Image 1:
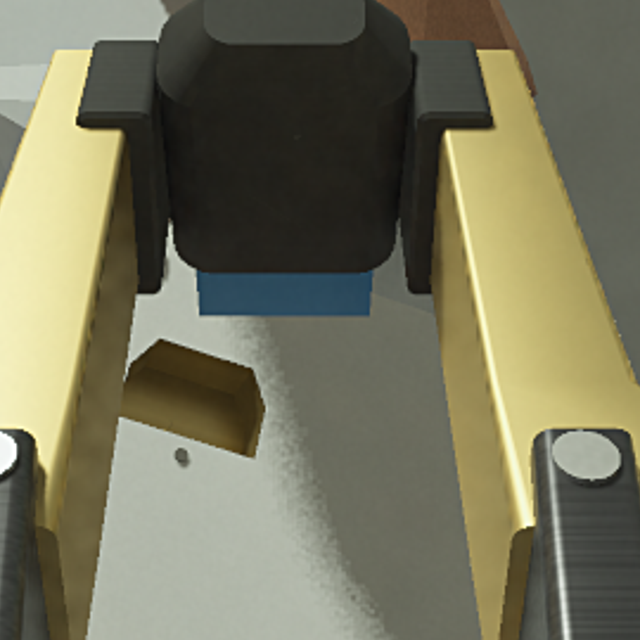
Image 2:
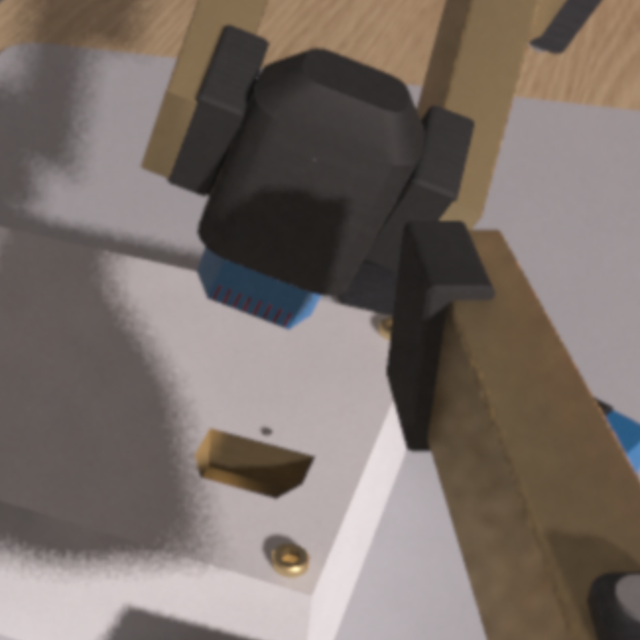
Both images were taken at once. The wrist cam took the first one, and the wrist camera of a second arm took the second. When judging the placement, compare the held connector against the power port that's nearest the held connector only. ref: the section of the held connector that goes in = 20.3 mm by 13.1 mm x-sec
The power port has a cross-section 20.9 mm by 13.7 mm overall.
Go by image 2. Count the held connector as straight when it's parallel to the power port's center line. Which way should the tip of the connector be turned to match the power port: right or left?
Right
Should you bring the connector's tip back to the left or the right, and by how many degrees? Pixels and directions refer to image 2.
The right, 17°
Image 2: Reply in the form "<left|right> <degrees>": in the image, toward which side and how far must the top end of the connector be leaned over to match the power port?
left 17
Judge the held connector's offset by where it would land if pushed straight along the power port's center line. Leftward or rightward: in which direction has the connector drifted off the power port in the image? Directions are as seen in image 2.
Leftward
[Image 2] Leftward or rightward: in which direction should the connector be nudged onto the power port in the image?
Rightward
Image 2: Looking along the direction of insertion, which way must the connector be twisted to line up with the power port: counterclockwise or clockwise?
clockwise
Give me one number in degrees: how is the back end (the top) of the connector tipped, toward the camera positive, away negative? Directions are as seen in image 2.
+9°
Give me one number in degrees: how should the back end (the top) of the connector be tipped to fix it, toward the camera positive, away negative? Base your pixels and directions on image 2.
-9°
